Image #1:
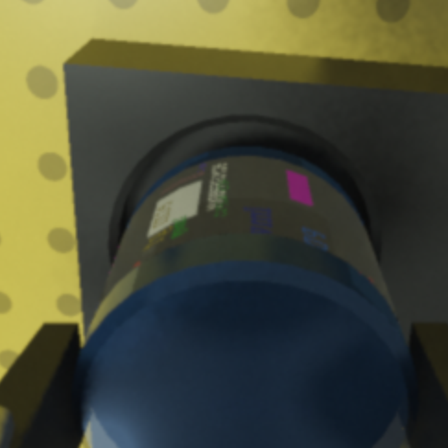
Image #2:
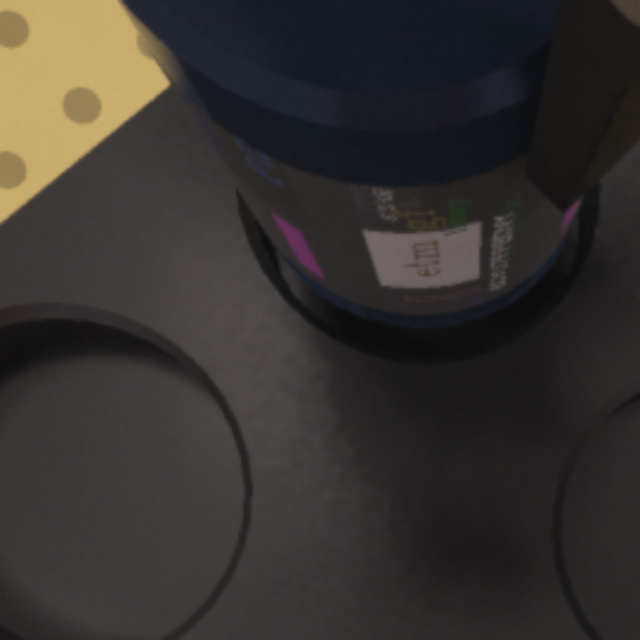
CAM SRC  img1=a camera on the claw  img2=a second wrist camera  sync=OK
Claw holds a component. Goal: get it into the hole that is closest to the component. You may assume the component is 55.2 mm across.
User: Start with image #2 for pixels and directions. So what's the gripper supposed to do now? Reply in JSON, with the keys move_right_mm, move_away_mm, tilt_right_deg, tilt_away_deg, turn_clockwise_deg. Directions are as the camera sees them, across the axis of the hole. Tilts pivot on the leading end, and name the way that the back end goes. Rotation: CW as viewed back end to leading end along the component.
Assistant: {"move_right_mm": 0.1, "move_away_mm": 0.3, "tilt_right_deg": 0, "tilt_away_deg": 0, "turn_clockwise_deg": 0}

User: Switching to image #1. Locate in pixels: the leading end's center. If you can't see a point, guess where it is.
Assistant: [245, 266]

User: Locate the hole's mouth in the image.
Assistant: [245, 256]

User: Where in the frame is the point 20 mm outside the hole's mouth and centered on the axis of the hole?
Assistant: [245, 297]

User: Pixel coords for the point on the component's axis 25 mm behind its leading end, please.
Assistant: [245, 322]

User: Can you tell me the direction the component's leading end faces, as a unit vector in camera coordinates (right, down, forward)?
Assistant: [0.00, -0.58, 0.82]

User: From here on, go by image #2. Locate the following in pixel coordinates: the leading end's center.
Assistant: [419, 167]

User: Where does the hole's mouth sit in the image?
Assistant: [421, 182]

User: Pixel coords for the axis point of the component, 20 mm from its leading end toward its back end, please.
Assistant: [408, 87]

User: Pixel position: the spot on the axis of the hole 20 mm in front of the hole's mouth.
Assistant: [411, 109]

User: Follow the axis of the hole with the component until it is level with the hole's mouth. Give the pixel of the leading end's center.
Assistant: [421, 184]

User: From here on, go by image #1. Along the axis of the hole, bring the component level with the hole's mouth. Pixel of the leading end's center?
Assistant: [245, 257]
